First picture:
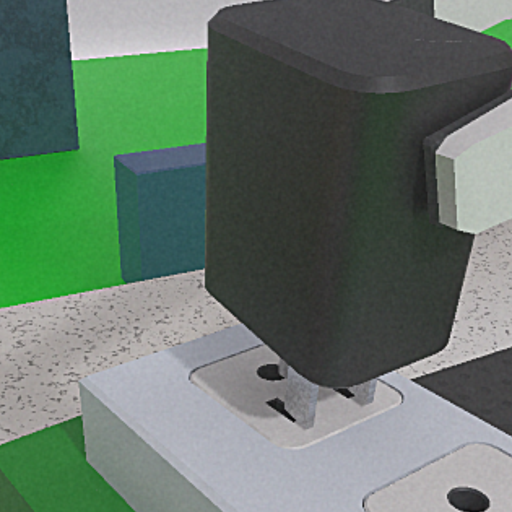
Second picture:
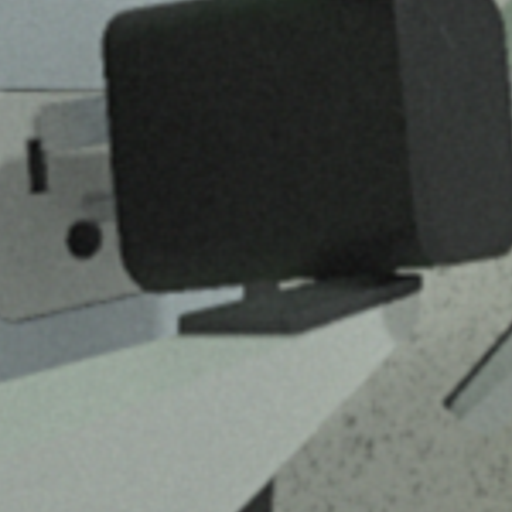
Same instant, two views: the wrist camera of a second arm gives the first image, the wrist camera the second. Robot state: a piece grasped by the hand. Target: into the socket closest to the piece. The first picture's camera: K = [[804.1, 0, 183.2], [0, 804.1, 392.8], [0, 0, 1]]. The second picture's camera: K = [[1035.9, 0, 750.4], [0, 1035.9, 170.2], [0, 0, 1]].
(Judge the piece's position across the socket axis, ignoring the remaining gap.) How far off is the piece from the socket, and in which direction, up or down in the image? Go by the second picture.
4.6 mm up
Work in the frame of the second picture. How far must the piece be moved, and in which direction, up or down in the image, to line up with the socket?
4.6 mm down
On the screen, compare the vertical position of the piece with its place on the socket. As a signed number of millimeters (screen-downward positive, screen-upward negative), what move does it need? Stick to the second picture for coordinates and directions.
+4.6 mm
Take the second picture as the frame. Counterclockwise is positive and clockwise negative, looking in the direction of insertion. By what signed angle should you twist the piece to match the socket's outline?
+5°
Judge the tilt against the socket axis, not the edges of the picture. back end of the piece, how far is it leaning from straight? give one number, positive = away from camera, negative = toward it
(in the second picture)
+3°
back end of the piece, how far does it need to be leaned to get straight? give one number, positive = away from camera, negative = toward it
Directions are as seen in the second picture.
-3°
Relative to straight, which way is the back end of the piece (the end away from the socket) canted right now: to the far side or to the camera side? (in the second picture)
Far side
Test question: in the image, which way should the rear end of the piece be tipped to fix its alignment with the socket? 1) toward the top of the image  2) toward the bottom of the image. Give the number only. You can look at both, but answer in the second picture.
2
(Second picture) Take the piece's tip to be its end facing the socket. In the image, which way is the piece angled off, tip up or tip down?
Tip down
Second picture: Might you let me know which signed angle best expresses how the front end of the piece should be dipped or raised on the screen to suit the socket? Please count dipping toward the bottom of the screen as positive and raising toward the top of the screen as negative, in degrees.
-6°
